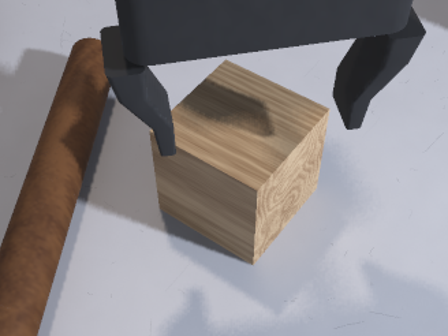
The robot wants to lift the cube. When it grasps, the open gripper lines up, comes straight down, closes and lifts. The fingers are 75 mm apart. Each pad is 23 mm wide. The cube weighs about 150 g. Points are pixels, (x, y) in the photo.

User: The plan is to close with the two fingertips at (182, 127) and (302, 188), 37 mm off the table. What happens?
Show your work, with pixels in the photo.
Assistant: Way in: clear.
The fingers overlap it by 26 mm from their tips.
Width at the pads: 63 mm
Once gripped, the pads press on it head-on.
Weight: about 150 g
Center of mass: (239, 161), 1 mm horizontally from the middle of where it's gripped
The pads can hold that.
Answer: It's held firmly, and lifts cleanly.
